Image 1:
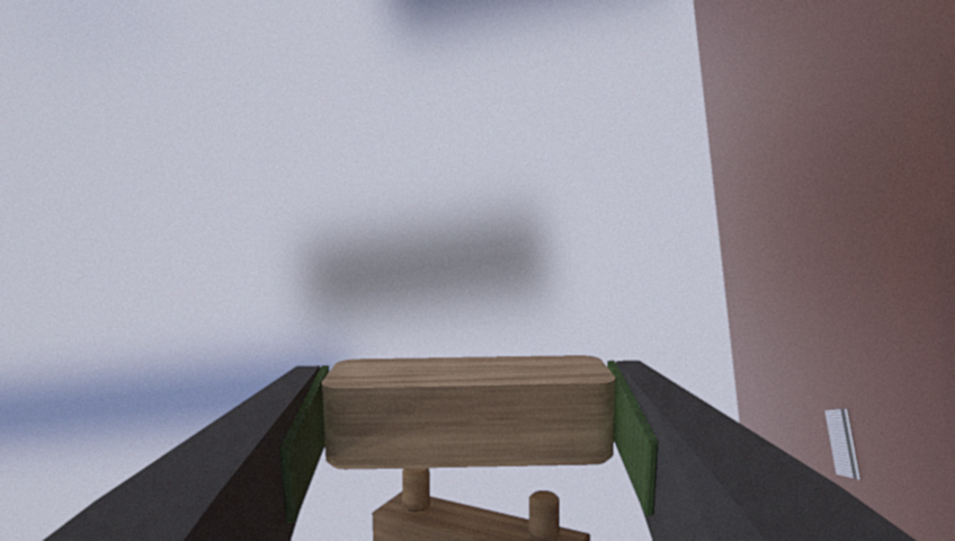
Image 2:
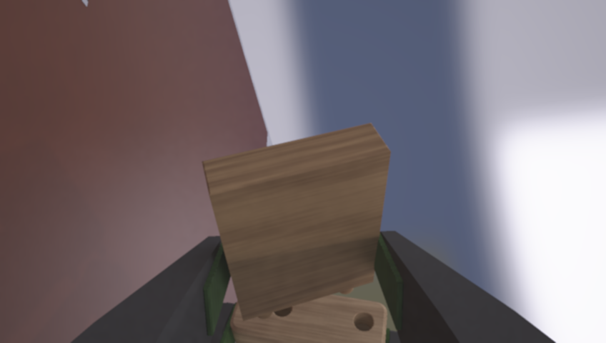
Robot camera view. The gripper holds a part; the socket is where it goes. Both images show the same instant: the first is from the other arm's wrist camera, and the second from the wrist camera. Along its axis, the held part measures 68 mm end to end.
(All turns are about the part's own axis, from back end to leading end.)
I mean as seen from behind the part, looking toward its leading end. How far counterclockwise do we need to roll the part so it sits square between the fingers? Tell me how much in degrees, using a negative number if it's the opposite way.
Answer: -16
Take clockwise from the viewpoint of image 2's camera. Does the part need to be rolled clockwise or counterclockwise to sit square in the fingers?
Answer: clockwise
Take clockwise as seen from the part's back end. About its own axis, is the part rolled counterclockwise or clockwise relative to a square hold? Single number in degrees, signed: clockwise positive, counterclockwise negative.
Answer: -16
